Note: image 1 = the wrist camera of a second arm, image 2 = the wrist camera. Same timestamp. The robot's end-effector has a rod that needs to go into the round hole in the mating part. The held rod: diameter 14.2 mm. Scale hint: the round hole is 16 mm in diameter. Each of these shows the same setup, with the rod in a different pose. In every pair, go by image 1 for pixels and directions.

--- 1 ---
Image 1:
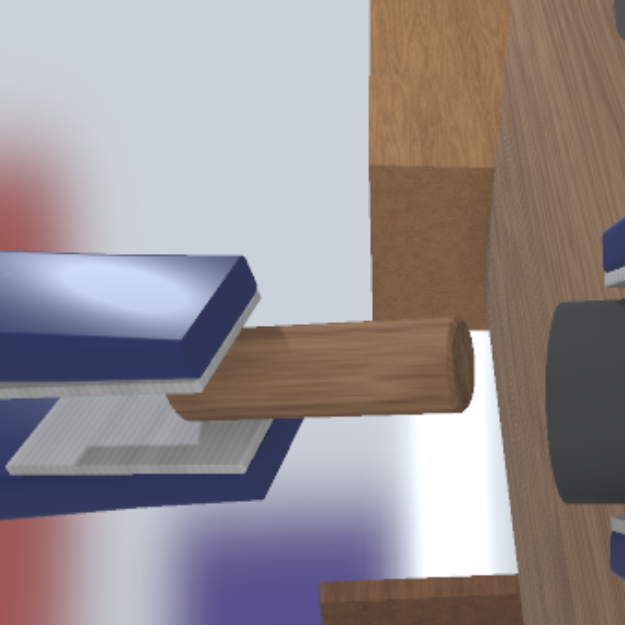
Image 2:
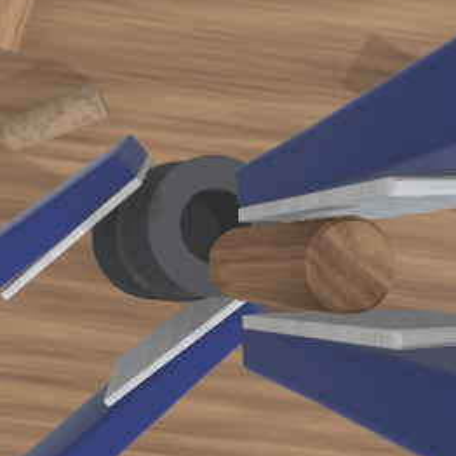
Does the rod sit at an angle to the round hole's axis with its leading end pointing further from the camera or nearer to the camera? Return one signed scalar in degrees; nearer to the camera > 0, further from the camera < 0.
-2

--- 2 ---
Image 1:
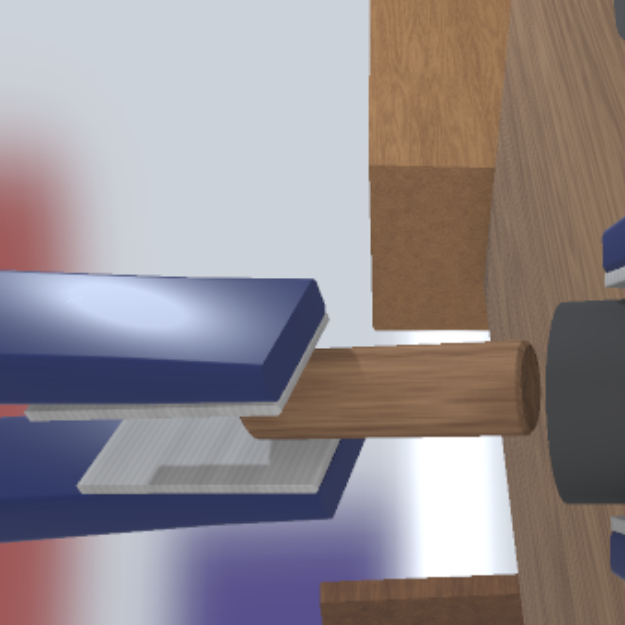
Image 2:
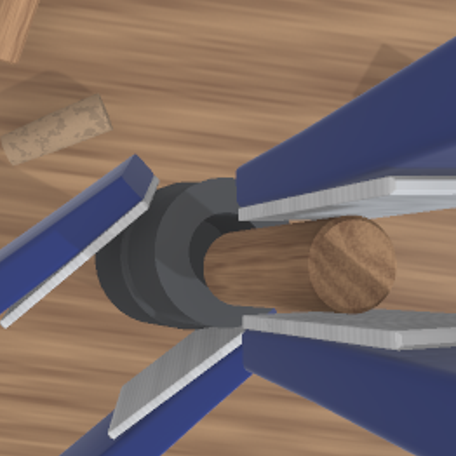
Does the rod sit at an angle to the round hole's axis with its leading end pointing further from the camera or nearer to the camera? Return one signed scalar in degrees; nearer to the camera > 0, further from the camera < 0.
0
